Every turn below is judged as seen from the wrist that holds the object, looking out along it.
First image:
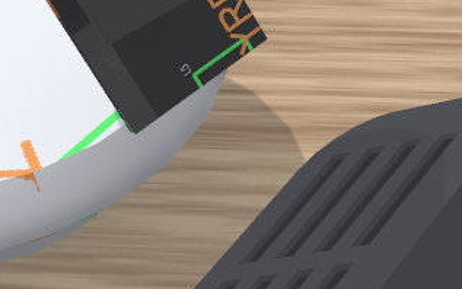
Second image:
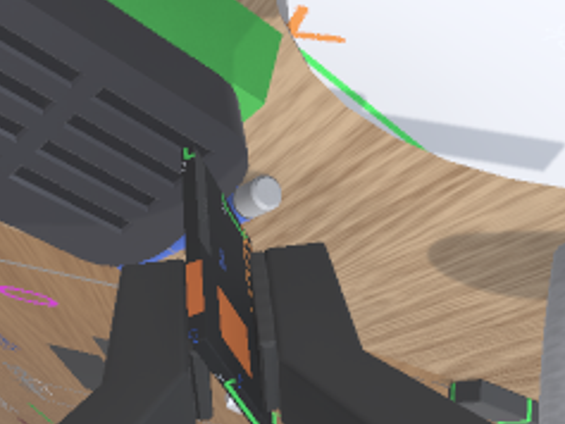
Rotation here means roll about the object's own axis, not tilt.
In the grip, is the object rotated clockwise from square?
No

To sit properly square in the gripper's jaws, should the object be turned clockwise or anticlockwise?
Clockwise

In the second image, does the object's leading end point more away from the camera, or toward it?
Away
